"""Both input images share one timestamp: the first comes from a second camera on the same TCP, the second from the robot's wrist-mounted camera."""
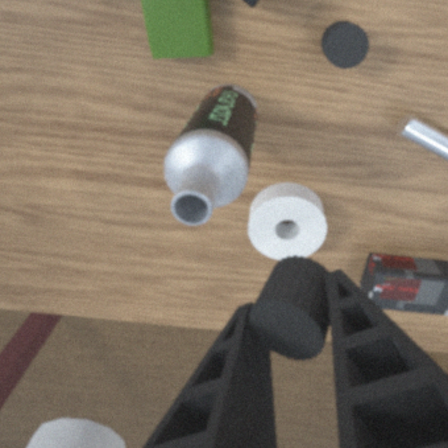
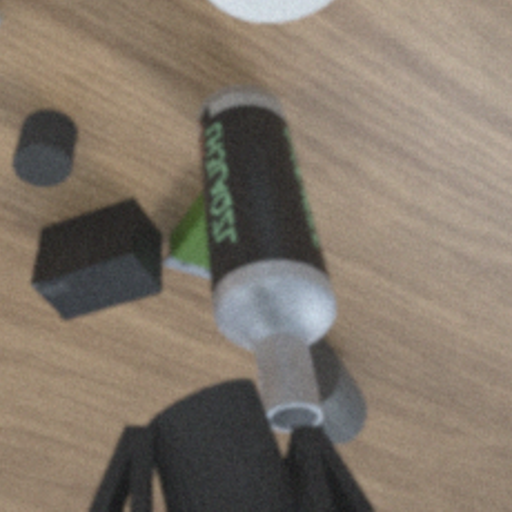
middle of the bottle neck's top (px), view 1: (191, 209)
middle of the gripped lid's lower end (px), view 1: (304, 283)
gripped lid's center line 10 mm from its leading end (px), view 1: (291, 314)
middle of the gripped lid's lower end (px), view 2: (201, 406)
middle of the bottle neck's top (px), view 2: (293, 418)
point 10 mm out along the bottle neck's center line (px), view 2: (305, 484)
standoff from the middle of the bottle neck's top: 10.2 mm
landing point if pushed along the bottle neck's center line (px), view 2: (197, 336)
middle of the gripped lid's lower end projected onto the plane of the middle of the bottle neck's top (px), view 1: (301, 255)

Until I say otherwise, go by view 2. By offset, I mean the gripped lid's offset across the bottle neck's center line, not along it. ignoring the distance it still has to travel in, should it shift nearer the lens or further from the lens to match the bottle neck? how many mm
further from the lens, 30.0 mm

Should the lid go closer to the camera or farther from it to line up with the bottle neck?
Farther

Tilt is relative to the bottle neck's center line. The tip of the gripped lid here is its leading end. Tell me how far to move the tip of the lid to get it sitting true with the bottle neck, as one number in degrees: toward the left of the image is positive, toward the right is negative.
-16°

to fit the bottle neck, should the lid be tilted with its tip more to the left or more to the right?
right

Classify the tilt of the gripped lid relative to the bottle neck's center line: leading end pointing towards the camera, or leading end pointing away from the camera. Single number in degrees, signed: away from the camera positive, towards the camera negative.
-13

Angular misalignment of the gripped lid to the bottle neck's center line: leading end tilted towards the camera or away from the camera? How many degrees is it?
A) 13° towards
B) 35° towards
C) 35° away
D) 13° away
A
